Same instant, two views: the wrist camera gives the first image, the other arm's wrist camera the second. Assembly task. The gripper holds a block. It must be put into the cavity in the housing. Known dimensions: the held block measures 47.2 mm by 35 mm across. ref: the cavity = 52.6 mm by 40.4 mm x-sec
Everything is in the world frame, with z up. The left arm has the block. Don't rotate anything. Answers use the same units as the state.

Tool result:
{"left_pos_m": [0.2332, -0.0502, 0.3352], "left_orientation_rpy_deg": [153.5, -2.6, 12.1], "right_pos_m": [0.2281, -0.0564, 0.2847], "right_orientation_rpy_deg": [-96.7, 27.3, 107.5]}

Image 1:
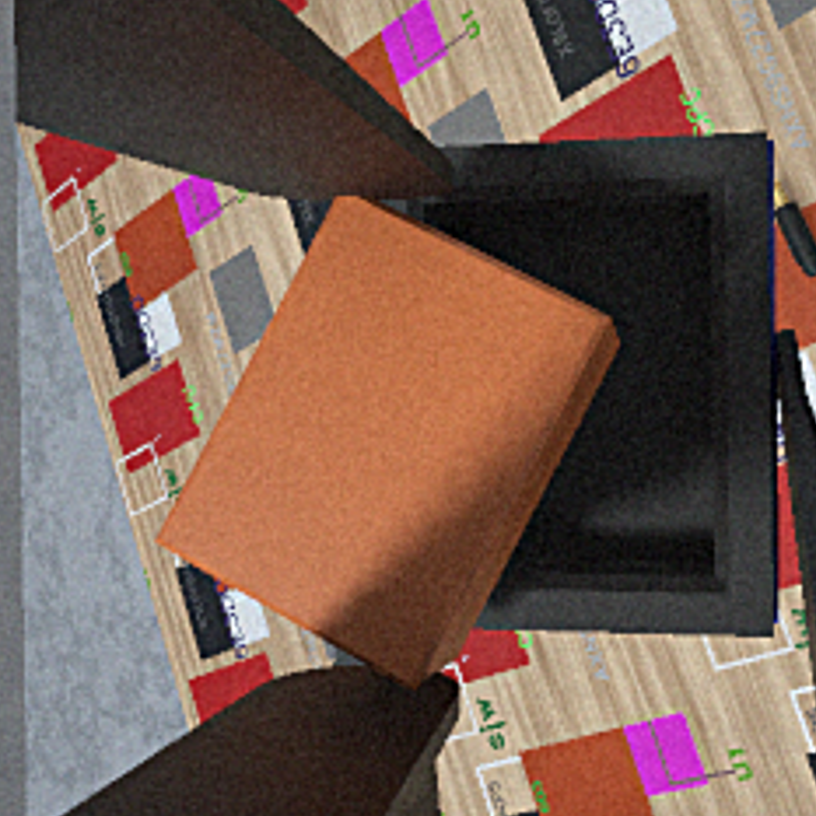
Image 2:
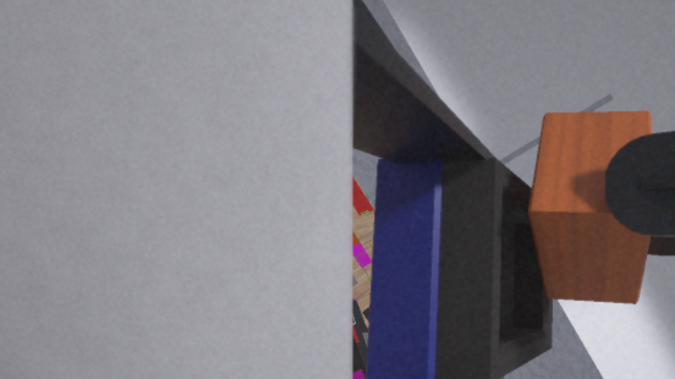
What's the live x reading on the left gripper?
0.2332 m

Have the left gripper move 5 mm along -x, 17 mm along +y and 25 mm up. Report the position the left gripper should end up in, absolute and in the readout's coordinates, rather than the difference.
[0.2282, -0.0332, 0.3602]

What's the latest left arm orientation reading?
[153.5, -2.6, 12.1]
